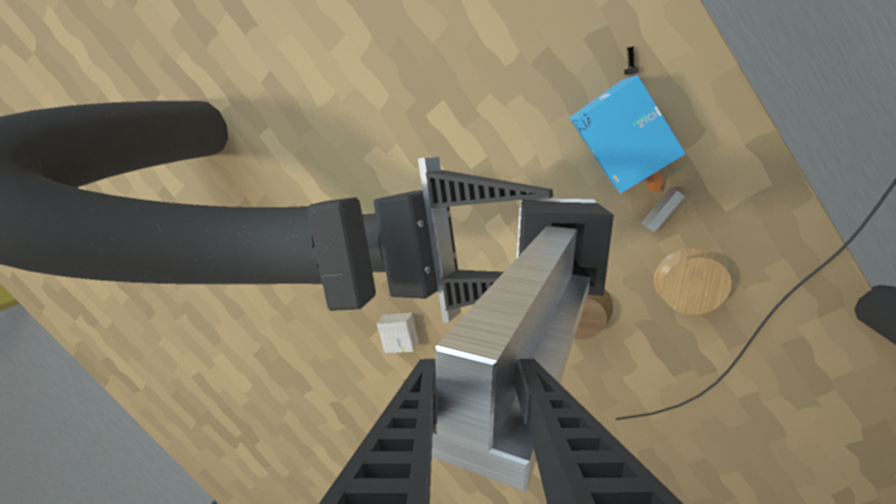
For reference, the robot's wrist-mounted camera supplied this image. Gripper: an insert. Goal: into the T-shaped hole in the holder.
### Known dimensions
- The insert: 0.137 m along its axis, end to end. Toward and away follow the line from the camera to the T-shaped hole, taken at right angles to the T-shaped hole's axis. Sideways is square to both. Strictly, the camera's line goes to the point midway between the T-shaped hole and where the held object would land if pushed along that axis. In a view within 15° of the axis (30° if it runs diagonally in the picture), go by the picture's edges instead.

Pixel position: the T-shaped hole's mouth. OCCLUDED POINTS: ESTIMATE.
(565, 254)
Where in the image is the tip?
(558, 258)
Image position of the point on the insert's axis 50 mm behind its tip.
(538, 290)
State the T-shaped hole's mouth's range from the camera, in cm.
23.7 cm
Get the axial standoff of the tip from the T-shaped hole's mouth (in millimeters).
8.0 mm
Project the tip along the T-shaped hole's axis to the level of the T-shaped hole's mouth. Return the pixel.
(556, 254)
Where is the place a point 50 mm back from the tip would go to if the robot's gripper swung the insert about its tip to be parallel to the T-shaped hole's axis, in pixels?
(575, 293)
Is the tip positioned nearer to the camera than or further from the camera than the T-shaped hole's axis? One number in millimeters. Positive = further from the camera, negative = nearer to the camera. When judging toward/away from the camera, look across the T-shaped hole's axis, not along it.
-2.6
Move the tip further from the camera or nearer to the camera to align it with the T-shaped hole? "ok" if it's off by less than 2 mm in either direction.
Further
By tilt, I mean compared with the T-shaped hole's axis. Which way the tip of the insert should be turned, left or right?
It should be turned to the left.
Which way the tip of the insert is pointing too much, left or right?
It points too much to the right.
